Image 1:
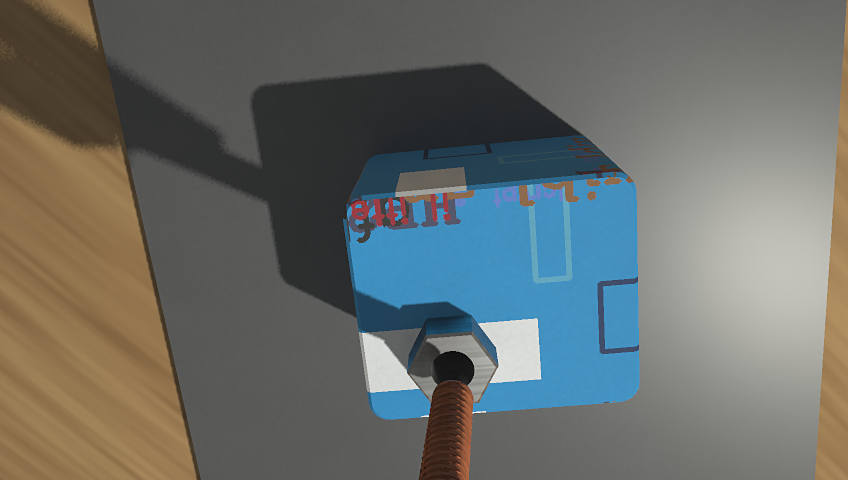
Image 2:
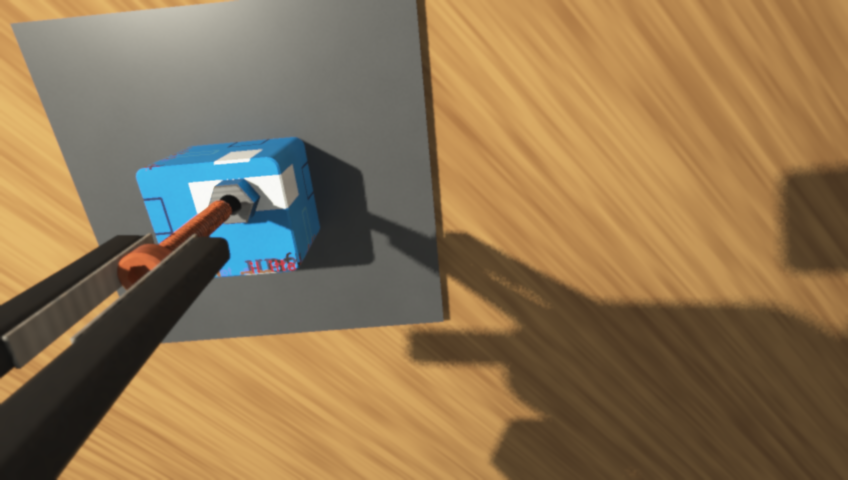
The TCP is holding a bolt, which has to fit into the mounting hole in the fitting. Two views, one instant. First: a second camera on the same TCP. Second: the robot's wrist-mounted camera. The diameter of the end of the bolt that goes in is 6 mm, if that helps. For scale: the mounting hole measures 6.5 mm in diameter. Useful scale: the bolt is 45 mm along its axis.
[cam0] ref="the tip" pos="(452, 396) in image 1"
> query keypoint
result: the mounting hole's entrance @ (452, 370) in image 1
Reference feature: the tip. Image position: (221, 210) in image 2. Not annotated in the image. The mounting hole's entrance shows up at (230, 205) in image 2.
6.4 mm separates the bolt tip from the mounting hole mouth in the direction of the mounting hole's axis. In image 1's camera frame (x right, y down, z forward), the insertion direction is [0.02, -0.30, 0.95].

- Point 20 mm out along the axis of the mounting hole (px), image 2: (199, 230)
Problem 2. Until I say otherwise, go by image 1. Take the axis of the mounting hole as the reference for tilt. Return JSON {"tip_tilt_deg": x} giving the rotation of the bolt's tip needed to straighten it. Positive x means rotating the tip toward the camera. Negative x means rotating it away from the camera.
{"tip_tilt_deg": -3.1}
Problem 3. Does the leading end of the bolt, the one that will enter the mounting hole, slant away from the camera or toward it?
toward
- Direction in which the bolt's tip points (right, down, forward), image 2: [-0.07, -0.34, 0.94]
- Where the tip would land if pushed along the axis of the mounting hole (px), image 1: (452, 375)
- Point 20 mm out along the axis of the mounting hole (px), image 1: (454, 447)
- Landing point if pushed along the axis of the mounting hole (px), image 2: (230, 202)
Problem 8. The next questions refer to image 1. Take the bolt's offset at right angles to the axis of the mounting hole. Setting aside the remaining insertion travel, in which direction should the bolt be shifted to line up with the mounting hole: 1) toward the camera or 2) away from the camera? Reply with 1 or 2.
1
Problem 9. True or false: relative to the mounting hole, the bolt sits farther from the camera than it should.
True
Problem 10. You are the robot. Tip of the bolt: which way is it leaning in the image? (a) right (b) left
a
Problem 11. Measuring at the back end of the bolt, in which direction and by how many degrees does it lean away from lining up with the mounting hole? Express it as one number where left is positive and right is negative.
+4.3°
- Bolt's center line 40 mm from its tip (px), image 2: (153, 266)
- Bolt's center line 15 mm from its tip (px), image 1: (445, 464)
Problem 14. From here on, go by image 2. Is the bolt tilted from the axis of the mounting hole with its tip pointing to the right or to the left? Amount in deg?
Left, 4.2°
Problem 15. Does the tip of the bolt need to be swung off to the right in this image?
Yes.
